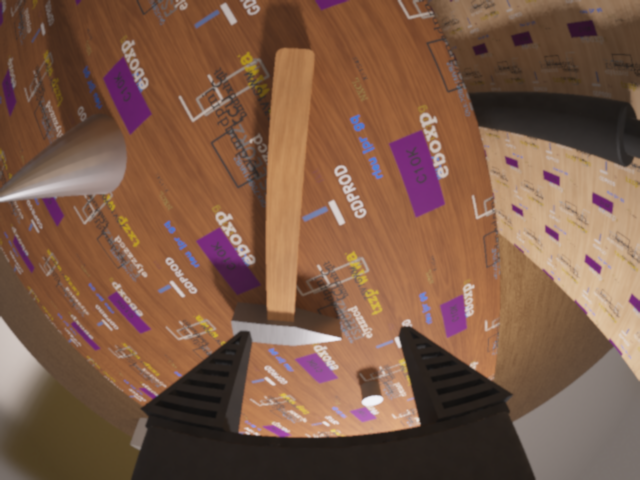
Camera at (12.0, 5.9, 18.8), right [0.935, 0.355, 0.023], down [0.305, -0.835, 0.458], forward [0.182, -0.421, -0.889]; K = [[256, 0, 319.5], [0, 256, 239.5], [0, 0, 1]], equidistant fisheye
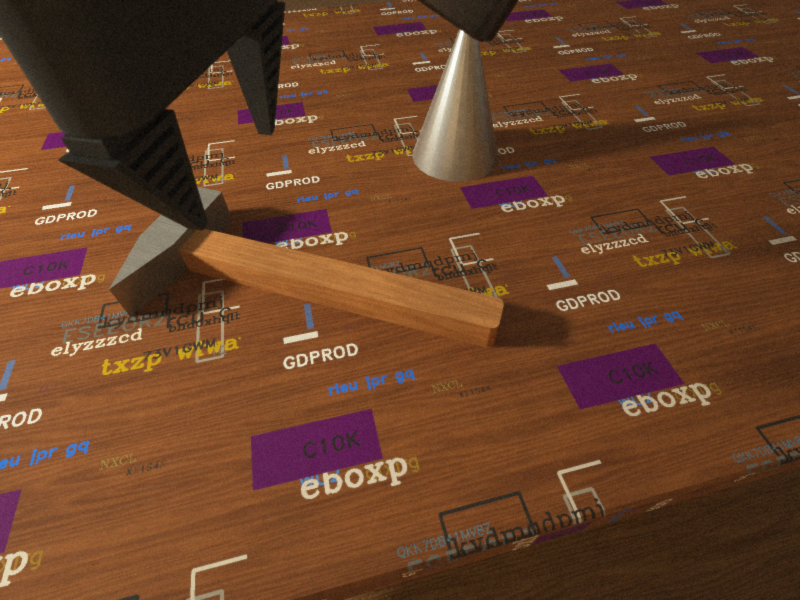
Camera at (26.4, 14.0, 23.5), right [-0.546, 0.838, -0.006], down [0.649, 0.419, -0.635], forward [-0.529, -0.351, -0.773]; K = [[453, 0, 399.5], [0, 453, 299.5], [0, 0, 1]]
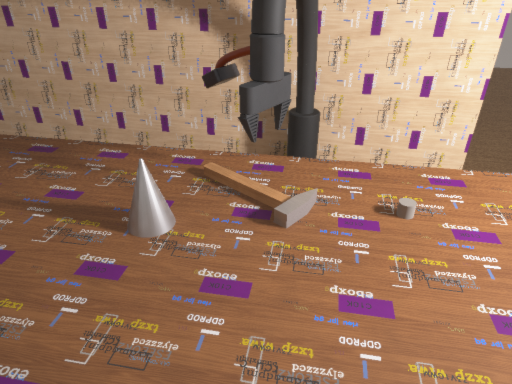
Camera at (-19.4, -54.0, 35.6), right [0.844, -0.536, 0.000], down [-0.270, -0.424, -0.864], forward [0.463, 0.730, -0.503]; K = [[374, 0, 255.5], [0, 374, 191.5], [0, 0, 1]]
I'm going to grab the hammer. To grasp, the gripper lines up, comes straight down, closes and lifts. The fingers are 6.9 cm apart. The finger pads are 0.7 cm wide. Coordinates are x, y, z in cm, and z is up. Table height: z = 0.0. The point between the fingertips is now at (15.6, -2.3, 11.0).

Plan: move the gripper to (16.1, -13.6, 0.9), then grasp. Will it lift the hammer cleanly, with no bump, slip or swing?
No

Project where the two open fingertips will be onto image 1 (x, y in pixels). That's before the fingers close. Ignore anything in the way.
(252, 330) and (319, 331)

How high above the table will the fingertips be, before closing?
0.9 cm

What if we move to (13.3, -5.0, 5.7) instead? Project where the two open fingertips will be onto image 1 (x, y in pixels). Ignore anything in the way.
(226, 293) and (327, 293)

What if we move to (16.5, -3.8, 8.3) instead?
(269, 322) and (387, 318)

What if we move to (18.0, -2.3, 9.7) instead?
(302, 330) and (429, 322)

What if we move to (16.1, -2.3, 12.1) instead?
(258, 357) and (414, 351)

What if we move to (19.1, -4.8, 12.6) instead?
(305, 404) and (433, 391)

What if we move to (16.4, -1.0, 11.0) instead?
(275, 323) and (427, 315)

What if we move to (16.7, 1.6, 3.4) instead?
(305, 209) and (408, 208)
